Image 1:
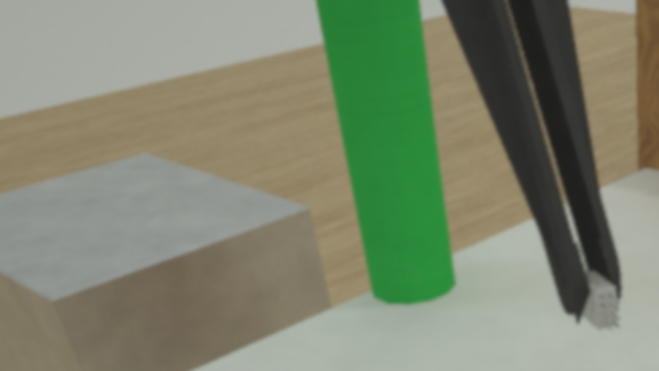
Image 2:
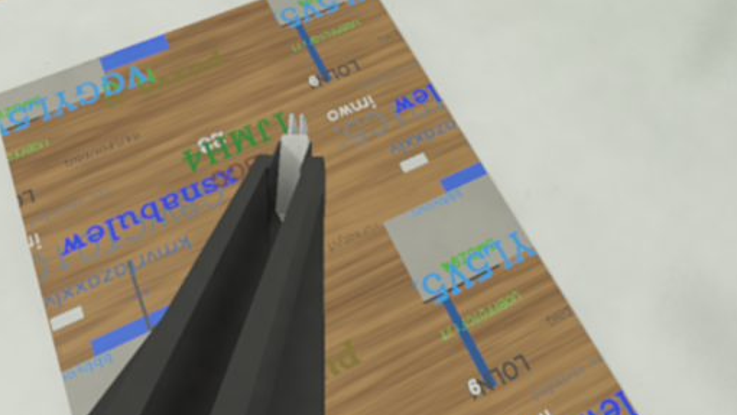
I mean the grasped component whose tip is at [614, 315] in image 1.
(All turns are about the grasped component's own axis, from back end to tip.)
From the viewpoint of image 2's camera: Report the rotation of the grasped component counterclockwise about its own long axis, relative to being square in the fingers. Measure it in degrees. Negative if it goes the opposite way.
0
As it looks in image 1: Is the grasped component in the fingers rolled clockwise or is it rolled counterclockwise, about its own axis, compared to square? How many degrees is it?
0°
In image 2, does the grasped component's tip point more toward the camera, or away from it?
Away
